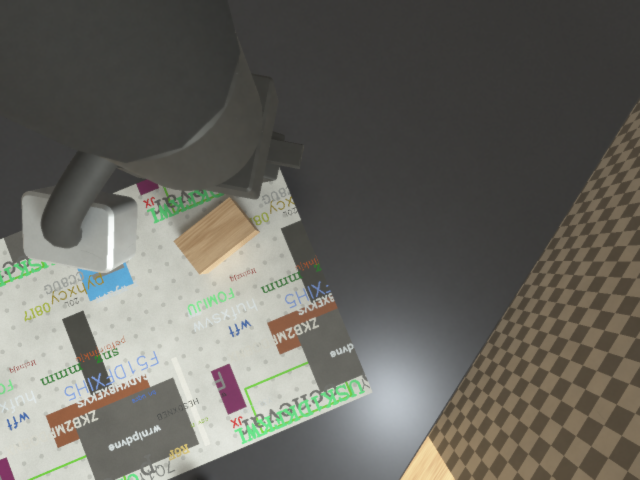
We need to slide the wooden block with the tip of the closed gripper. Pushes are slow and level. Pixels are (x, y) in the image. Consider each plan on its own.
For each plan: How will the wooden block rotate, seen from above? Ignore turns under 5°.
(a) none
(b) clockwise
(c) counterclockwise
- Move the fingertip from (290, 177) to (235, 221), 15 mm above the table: a
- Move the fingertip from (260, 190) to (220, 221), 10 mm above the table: c
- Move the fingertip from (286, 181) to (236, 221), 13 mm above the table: a
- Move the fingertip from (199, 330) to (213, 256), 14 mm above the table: b
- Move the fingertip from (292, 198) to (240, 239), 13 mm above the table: b
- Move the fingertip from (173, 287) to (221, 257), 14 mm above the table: c
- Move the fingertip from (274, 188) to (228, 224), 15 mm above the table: a
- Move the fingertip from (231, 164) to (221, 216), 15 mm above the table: b
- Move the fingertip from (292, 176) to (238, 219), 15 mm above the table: a
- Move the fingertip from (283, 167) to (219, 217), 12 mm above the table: c
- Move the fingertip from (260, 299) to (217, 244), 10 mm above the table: b
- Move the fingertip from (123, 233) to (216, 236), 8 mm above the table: c
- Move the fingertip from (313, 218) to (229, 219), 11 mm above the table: c
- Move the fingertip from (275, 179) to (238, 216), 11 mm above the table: a
